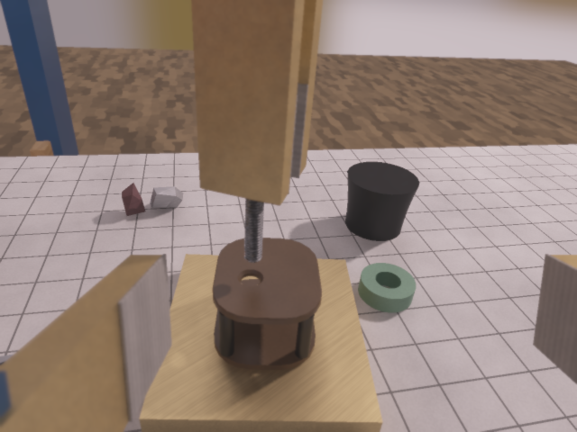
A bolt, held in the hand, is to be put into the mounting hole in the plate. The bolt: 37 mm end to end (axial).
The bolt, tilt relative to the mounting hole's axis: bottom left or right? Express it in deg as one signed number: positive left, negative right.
0
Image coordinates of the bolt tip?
(252, 257)
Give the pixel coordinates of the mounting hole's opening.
(250, 277)
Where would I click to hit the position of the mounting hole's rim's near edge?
(250, 284)
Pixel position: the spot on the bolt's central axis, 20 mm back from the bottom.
(254, 206)
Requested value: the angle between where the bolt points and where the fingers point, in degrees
0°
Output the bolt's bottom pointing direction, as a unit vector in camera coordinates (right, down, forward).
[-0.07, 0.84, 0.53]
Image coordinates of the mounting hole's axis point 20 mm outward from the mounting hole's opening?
(252, 230)
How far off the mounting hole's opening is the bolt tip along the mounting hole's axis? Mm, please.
9 mm
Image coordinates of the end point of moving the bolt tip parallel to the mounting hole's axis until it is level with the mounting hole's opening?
(252, 278)
